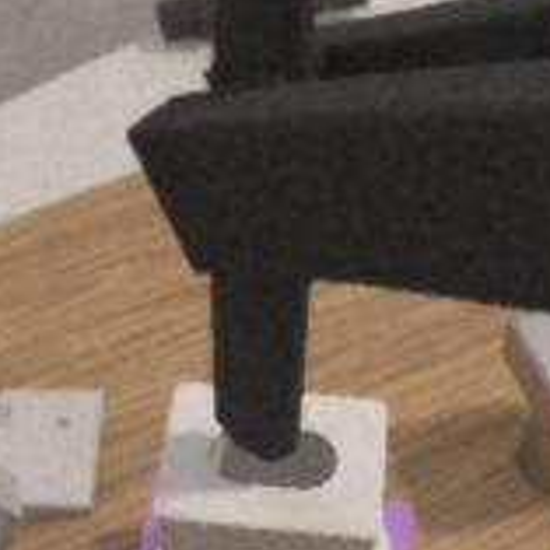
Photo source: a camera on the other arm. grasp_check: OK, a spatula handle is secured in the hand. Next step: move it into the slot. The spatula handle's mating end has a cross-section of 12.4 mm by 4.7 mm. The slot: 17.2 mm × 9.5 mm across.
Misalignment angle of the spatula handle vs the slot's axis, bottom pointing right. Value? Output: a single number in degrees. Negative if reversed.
0
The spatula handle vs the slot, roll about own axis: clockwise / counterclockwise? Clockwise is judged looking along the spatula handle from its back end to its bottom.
clockwise
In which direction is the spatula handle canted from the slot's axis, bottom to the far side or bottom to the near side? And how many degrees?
5° to the near side
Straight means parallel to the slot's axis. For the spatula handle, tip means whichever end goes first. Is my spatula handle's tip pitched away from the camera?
No.
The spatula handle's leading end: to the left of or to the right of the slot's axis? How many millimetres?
2.3 mm left
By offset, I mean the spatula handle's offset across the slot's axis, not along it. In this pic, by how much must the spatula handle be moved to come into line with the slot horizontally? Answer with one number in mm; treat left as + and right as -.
-2.3 mm
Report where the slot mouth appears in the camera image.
(273, 456)
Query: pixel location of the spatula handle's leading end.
(256, 446)
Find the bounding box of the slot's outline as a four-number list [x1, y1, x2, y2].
[209, 424, 337, 489]
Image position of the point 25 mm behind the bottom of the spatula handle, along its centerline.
(258, 313)
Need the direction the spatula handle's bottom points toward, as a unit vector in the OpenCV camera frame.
[-0.01, 0.56, 0.83]
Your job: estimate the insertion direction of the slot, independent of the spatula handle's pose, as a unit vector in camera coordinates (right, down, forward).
[-0.01, 0.49, 0.87]
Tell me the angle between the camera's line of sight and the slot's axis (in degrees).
32
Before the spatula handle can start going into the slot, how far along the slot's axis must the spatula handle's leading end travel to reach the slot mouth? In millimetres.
2.1 mm
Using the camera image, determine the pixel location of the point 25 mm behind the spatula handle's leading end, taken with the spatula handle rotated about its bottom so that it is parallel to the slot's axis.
(258, 328)
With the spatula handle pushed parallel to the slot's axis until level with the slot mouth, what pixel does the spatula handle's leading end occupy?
(256, 455)
